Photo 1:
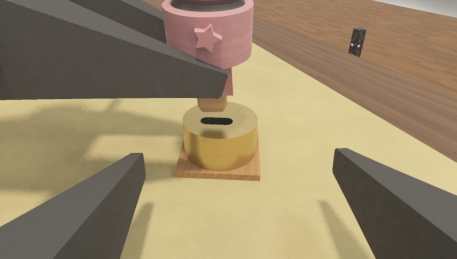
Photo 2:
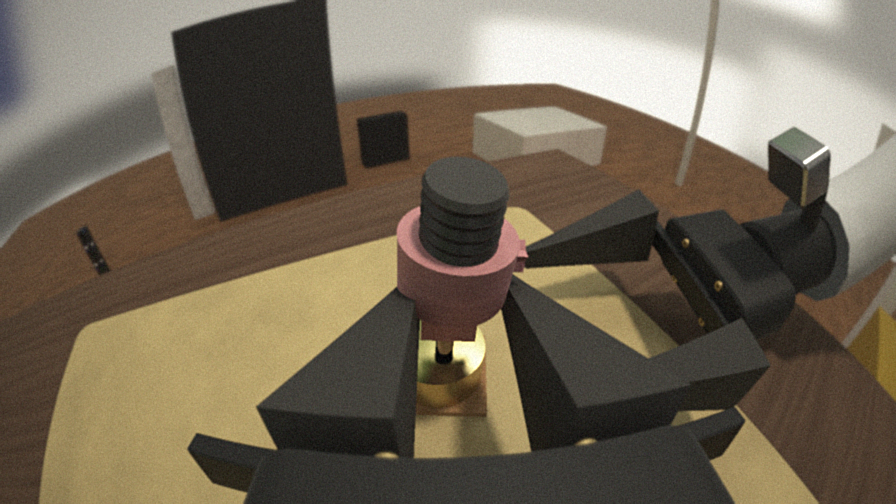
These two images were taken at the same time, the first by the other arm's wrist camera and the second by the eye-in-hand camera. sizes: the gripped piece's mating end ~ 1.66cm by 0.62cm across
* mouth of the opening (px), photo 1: x=216, y=120
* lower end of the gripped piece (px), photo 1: x=212, y=109
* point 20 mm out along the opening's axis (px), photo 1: x=216, y=89
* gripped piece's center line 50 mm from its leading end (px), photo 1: x=208, y=20
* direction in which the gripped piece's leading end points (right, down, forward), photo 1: [0.00, 0.79, 0.61]
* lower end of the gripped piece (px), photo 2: x=444, y=341
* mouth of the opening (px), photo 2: x=444, y=347
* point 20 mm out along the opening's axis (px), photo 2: x=443, y=319
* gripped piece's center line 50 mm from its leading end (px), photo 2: x=456, y=252
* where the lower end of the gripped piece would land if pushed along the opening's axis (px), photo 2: x=444, y=351
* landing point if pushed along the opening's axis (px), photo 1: x=212, y=120
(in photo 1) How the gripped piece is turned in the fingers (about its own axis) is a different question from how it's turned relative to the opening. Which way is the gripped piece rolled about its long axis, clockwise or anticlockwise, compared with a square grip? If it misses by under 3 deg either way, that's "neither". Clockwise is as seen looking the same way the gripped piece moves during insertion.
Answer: neither
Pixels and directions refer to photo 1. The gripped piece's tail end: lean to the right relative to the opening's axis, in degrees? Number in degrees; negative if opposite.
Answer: -1
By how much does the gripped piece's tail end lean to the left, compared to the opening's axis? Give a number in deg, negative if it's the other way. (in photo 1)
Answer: 1
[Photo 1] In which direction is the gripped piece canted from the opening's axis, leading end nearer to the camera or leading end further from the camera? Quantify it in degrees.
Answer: further, 6 deg
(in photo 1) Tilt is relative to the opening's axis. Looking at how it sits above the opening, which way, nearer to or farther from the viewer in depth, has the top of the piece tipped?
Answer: Toward the viewer
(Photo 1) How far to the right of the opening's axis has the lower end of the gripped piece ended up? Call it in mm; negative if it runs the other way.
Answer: -2.2
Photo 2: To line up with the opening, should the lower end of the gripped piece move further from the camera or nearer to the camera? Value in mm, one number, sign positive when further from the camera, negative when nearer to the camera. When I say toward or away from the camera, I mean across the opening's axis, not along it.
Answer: 2.2
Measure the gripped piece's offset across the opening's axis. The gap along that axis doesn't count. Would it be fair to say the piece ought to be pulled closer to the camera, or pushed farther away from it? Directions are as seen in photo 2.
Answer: pushed
